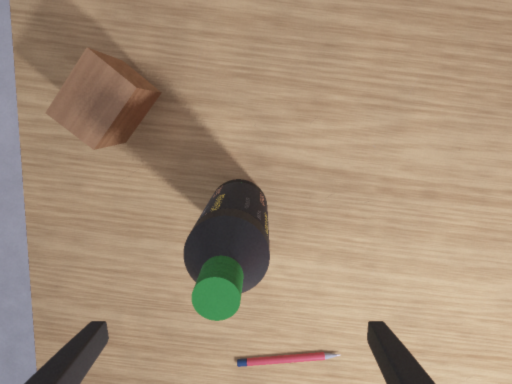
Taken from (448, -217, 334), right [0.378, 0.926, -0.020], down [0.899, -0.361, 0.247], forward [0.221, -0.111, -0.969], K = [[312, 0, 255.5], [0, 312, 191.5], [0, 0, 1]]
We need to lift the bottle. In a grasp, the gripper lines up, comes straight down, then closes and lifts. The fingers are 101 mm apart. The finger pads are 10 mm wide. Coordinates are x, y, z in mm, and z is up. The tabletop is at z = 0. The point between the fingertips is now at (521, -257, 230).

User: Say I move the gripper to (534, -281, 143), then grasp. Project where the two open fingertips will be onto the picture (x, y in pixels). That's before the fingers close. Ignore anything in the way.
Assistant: (147, 270) and (296, 270)

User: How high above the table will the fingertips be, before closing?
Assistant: 143 mm

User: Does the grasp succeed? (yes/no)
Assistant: yes

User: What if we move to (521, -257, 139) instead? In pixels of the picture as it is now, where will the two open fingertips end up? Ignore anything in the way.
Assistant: (172, 238) and (322, 238)

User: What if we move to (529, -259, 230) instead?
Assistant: (112, 348) and (368, 348)
